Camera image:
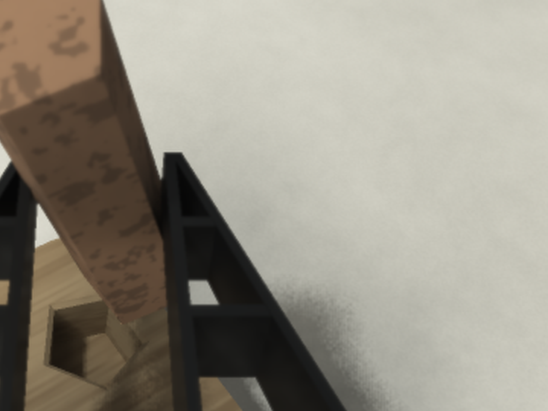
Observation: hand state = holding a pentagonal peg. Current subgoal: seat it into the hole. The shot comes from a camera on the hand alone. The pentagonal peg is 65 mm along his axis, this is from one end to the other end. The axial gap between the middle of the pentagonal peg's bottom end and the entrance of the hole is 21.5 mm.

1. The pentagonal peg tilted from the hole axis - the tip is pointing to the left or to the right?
right
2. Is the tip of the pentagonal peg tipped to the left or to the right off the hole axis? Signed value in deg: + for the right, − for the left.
+14
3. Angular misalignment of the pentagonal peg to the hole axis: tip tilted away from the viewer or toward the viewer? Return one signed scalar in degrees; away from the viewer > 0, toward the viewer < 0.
+13
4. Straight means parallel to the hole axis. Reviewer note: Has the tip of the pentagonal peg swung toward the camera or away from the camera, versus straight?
The tip has swung 13° away from the camera.
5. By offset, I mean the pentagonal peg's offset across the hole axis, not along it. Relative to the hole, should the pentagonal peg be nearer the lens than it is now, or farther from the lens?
Nearer
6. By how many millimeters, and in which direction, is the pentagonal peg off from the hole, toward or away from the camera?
2 mm away from the camera
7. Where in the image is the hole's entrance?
(92, 337)
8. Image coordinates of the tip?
(137, 272)
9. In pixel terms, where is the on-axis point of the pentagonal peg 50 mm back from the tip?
(65, 118)
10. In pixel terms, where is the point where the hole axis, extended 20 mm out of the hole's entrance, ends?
(99, 280)
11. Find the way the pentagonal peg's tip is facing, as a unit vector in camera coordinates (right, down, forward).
[0.21, 0.52, 0.83]
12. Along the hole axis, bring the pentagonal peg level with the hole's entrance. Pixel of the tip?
(126, 333)
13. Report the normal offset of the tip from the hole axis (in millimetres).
7 mm
